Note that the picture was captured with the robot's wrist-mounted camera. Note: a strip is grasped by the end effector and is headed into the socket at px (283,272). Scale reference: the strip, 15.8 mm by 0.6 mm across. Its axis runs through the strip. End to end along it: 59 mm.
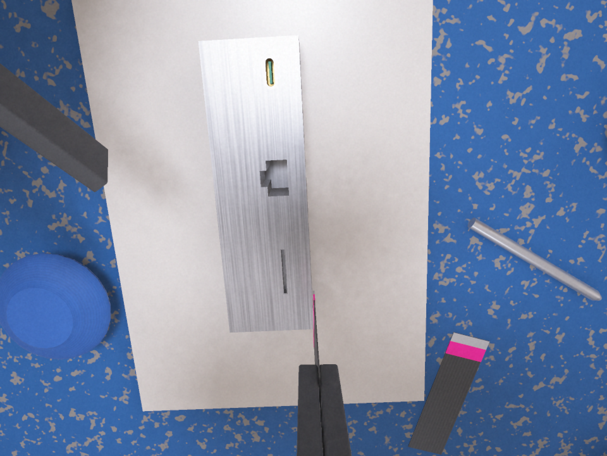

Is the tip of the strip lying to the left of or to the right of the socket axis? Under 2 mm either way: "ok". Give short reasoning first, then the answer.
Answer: Tip at [313, 312], socket at [283, 272]
Gap along the axis ≈ 8.2 mm
Pushed straight in, it lands at [313, 302]
Its miss has a component of 31.3 px right
Scale that way ≈ 2.81 px/mm
Offset = 31.3 / 2.81 = 11.1 mm
=> Right
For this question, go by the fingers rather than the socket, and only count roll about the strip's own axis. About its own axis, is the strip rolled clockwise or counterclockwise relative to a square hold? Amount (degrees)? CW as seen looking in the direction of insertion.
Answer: 0°
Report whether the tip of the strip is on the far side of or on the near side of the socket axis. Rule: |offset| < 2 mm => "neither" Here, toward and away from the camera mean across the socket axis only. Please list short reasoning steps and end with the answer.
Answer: Tip at [313, 312], socket at [283, 272]
Gap along the axis ≈ 8.2 mm
Pushed straight in, it lands at [313, 302]
Its miss has a component of 28.6 px to the far side
Scale that way ≈ 2.61 px/mm
Offset = 28.6 / 2.61 = 11.0 mm
=> Far side
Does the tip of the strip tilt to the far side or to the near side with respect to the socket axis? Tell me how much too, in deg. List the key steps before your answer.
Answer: If it were straight, the strip would be seen about 26° from end-on
It's seen about 20° from end-on
Its tail end leans 26 - 20 = 6° to the near side, so its tip points to the far side
=> Far side, 6°
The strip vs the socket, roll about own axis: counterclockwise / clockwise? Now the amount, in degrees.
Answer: Clockwise, 3°
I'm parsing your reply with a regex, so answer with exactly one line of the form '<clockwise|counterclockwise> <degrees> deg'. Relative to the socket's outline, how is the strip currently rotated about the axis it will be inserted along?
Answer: clockwise 3 deg
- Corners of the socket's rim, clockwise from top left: [280, 250], [283, 250], [286, 293], [283, 293]
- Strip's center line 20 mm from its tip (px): [315, 336]
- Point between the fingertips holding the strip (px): [318, 392]
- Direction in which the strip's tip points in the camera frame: [0.00, -0.17, 0.99]
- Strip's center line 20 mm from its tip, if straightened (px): [314, 342]
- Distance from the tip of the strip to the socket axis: 15.6 mm
